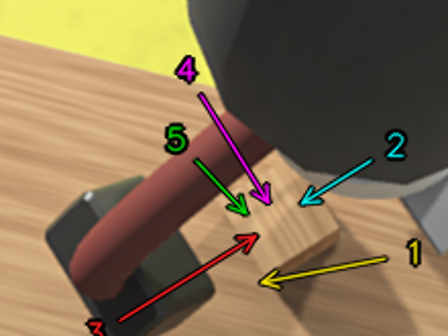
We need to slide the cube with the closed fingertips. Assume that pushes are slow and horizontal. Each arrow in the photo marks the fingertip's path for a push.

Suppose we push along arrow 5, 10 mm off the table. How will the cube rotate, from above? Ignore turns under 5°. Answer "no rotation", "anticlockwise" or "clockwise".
anticlockwise
